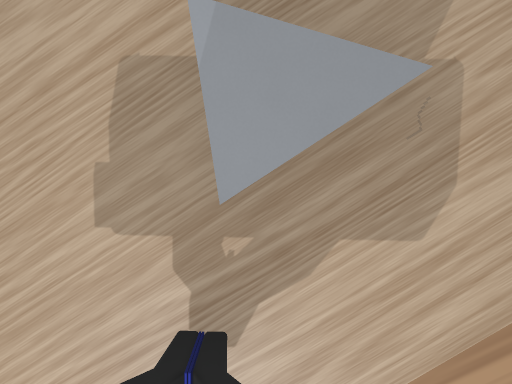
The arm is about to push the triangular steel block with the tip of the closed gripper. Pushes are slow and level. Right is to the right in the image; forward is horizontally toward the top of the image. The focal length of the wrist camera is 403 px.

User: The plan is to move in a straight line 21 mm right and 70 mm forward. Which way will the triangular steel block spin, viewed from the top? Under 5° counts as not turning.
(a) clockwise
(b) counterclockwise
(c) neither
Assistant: a
